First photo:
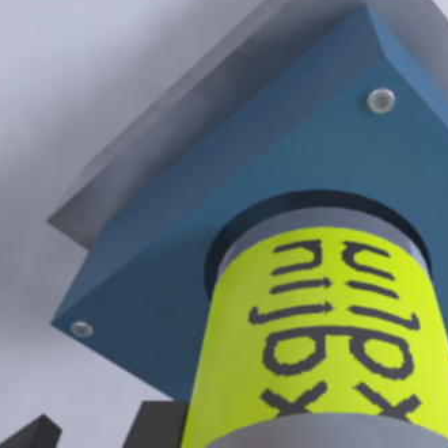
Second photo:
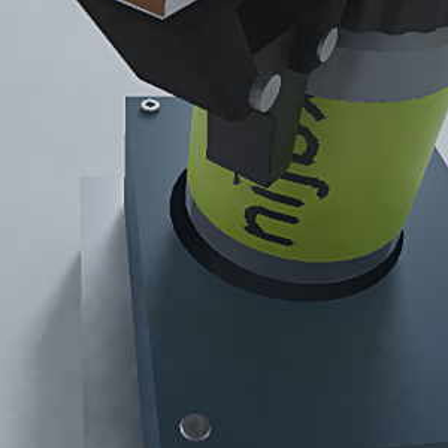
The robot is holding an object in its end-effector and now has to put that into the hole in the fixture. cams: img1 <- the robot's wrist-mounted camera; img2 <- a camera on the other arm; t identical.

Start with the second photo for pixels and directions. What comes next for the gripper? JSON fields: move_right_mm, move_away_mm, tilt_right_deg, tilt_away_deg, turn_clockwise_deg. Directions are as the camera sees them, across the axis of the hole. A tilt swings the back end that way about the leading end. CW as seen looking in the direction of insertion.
{"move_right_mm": -0.9, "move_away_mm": -0.7, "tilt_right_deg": 0, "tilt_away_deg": 0, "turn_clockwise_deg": 0}
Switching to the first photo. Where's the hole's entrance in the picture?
[317, 282]
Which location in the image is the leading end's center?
[322, 284]
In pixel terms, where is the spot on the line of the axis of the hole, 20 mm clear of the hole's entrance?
[319, 366]
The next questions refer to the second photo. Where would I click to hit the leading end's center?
[291, 209]
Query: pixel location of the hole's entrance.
[286, 211]
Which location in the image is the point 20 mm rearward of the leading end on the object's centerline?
[309, 132]
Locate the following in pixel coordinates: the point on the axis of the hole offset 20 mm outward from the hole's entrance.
[304, 133]
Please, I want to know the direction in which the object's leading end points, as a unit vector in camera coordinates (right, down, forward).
[-0.10, 0.74, 0.67]
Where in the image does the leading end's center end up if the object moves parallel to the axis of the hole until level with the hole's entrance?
[291, 210]
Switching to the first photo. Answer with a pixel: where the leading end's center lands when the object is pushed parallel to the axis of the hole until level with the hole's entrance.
[322, 284]
